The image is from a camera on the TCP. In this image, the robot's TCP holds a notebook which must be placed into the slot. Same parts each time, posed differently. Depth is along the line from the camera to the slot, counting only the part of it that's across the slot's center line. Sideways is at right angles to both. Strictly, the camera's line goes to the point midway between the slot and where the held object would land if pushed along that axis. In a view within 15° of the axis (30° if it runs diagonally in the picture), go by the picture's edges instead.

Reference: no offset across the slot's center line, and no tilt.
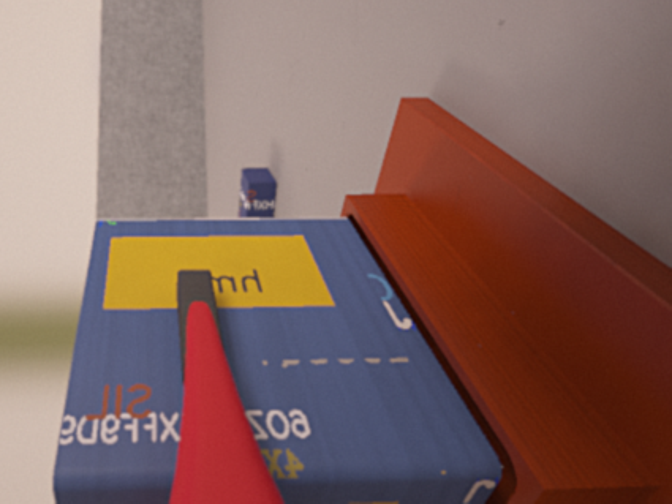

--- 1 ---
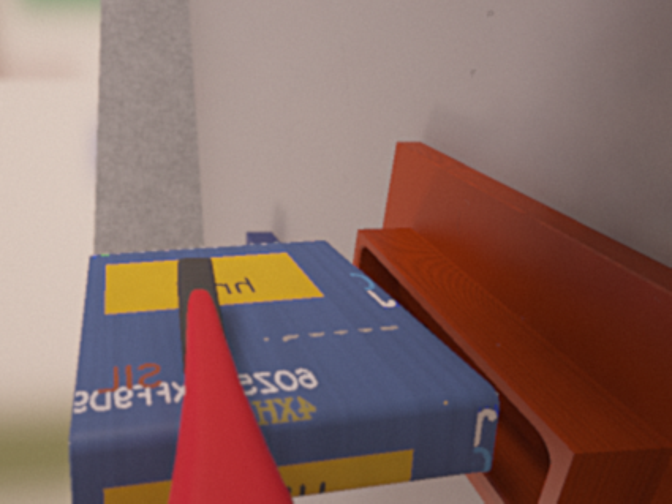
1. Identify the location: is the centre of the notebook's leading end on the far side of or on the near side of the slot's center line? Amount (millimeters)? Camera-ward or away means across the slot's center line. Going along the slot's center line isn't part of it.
6 mm to the near side
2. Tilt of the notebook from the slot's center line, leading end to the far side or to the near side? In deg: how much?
2° to the far side
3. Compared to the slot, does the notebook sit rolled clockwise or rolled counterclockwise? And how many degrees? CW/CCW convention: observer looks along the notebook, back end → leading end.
7° counterclockwise
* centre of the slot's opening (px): (421, 347)

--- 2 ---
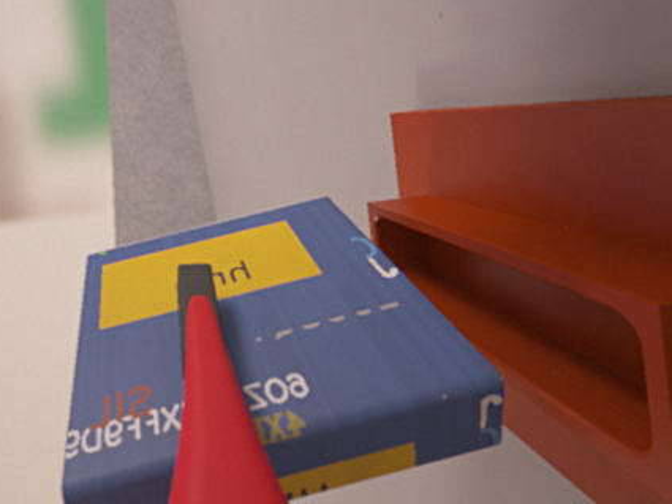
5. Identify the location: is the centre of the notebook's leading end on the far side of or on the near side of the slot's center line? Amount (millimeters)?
14 mm to the far side
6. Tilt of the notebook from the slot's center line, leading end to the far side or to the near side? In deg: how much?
3° to the near side
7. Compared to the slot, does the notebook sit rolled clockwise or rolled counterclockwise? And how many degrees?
19° clockwise
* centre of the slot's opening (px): (460, 294)

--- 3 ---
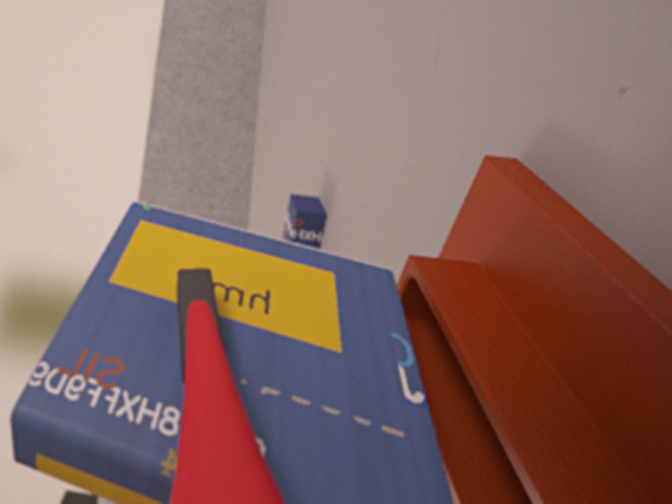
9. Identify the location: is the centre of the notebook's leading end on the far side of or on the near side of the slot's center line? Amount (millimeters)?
2 mm to the near side
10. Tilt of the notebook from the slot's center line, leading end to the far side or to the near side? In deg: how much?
3° to the near side
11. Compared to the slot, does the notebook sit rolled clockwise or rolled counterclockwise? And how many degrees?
0°
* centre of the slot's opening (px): (456, 424)

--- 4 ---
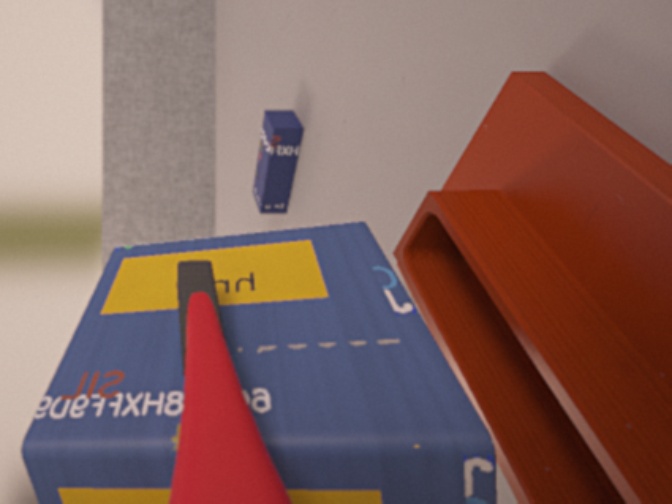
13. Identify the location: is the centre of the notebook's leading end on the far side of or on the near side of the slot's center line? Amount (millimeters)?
3 mm to the far side
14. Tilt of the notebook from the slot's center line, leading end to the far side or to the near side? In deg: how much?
16° to the near side
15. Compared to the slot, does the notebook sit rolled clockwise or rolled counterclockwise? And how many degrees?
23° counterclockwise
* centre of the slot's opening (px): (495, 371)

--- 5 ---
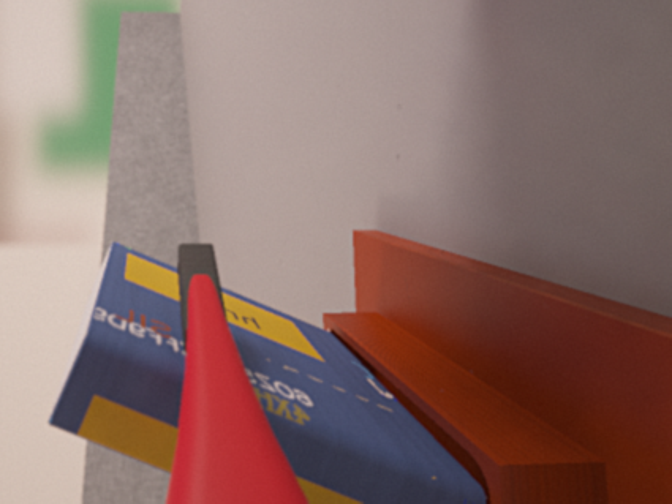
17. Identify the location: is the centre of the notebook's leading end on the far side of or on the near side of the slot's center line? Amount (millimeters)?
3 mm to the near side
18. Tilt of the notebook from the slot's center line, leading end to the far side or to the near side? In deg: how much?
14° to the far side
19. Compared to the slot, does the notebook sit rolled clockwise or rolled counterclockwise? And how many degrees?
3° clockwise
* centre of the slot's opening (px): (383, 417)

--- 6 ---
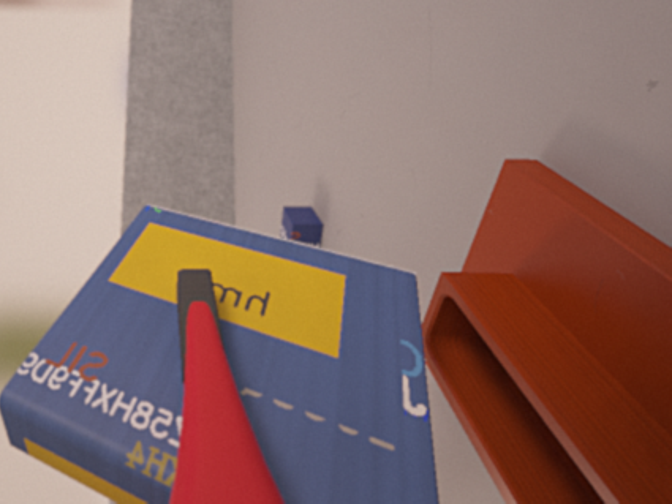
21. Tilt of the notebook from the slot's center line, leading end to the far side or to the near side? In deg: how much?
13° to the near side
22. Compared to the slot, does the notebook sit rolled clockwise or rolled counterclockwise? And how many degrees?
2° clockwise
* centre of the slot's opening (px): (528, 461)

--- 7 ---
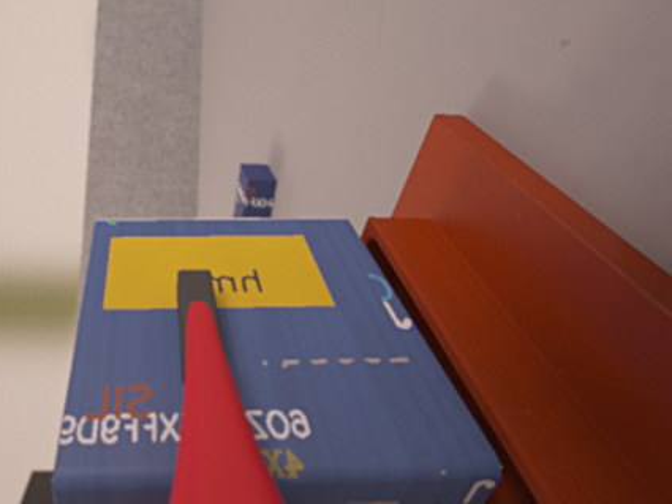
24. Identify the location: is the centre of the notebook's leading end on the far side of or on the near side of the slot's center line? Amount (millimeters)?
6 mm to the far side
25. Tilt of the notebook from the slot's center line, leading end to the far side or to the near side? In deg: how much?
2° to the near side
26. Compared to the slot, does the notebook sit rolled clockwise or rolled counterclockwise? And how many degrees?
3° counterclockwise
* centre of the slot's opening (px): (424, 377)
